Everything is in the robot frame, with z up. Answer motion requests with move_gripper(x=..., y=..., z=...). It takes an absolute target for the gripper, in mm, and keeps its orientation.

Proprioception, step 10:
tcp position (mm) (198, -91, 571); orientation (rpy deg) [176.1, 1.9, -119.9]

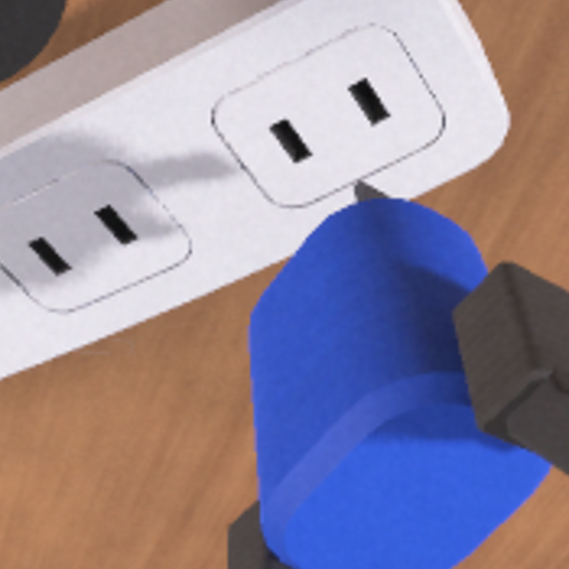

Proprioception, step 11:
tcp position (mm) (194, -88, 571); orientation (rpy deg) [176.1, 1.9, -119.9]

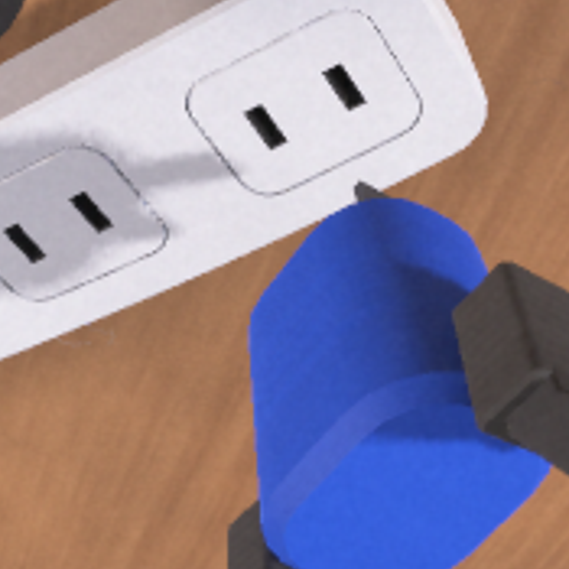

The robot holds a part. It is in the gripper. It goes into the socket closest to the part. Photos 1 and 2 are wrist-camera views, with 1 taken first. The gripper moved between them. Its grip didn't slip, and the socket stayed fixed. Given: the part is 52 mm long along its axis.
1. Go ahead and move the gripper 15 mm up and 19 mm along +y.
move_gripper(x=194, y=-69, z=586)

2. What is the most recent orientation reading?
[176.1, 1.9, -119.9]
